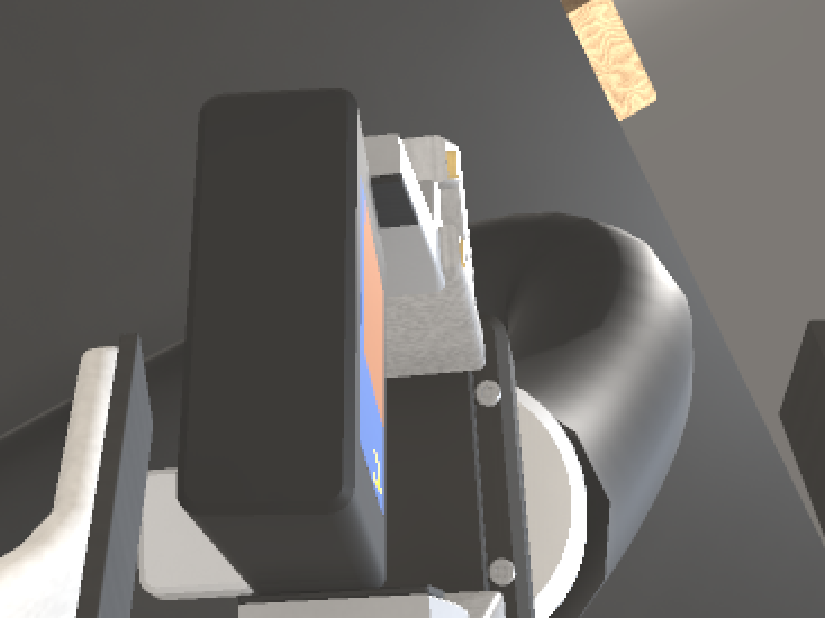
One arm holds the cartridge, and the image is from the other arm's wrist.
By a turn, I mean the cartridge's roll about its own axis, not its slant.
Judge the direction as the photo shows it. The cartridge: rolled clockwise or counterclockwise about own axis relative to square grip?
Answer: clockwise
